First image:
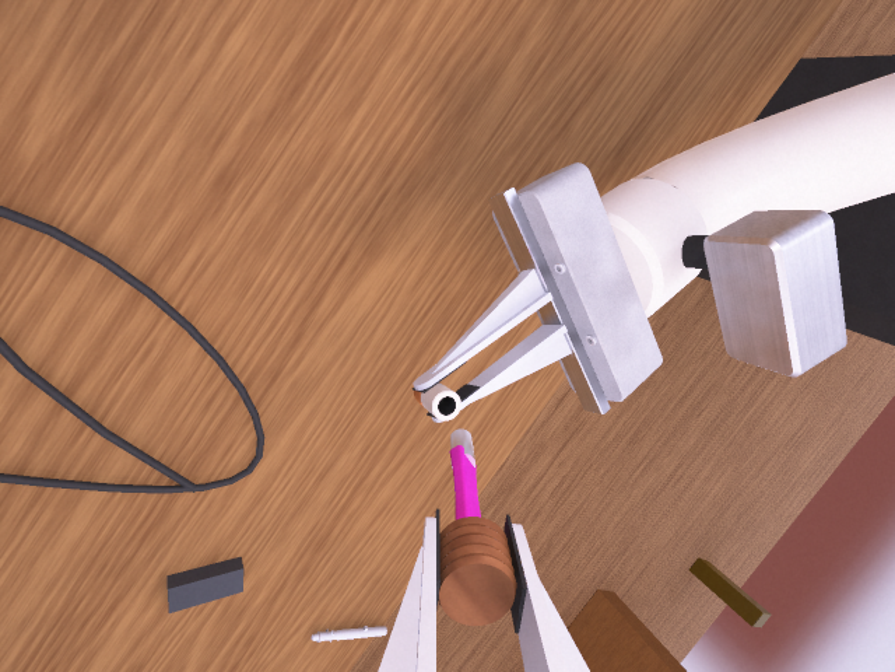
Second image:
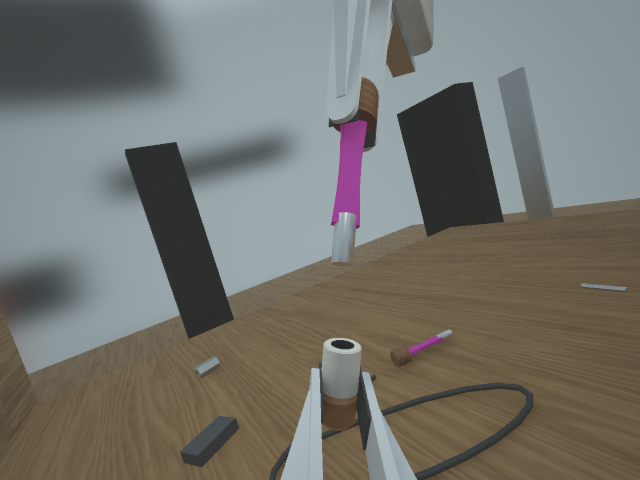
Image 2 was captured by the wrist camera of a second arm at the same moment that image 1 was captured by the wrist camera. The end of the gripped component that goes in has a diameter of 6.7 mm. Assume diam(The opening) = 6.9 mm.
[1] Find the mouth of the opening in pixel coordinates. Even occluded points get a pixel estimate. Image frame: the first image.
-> (447,406)

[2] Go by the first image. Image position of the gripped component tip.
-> (460,438)

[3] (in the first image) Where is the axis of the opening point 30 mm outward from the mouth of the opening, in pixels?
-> (483,432)

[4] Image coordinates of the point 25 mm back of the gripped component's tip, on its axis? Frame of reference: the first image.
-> (465,484)

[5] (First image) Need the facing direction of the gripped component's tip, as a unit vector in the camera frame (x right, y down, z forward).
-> [-0.02, -0.27, 0.96]

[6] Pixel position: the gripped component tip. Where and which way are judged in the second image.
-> (342,264)

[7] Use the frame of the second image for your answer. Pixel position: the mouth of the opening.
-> (342,344)

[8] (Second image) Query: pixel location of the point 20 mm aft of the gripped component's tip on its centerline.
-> (347,201)

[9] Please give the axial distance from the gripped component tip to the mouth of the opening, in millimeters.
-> 22

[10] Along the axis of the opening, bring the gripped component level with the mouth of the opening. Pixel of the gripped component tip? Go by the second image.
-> (336,337)

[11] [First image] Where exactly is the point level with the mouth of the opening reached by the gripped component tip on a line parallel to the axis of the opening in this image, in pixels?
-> (436,417)

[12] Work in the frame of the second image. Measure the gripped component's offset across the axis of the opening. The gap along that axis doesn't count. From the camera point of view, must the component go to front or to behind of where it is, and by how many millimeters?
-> To front, 5 mm

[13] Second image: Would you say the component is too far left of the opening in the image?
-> Yes

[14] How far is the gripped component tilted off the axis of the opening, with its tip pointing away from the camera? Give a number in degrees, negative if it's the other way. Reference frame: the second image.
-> -21

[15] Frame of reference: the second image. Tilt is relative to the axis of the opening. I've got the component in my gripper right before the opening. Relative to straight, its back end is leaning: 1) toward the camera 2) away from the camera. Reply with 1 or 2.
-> 2
